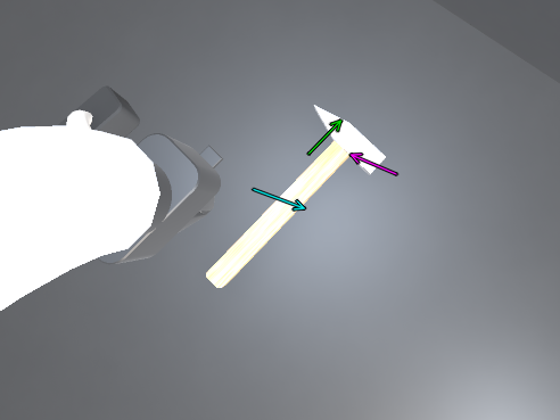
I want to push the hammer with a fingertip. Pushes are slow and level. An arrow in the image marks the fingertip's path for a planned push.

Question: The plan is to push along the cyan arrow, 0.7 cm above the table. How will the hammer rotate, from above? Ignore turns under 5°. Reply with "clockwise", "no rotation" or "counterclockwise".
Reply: counterclockwise

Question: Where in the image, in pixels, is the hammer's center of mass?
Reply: [343, 150]
